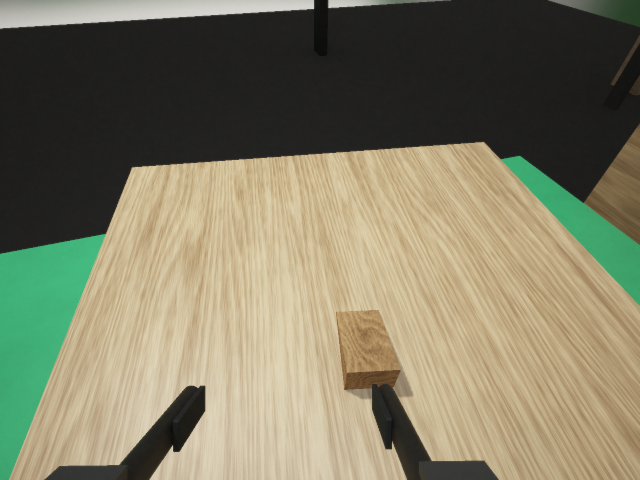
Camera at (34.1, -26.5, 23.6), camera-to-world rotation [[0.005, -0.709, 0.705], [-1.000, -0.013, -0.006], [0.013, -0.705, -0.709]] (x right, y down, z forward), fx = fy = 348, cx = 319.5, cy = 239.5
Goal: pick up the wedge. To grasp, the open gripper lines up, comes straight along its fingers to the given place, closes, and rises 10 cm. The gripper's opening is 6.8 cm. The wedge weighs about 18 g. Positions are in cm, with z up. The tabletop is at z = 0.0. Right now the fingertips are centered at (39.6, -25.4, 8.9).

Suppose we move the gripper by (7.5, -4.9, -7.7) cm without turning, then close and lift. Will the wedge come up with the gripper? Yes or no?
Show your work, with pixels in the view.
Open fingertips: (322, 333) and (416, 332)
Their height above the table: 1.2 cm
Way in: clear.
The fingers overlap it by 1.5 cm from their tips.
Width at the pads: 3.3 cm
Once gripped, the pads press on it head-on.
Weight: about 18 g
Center of mass: (365, 351)
The pads can hold that.
Answer: Yes
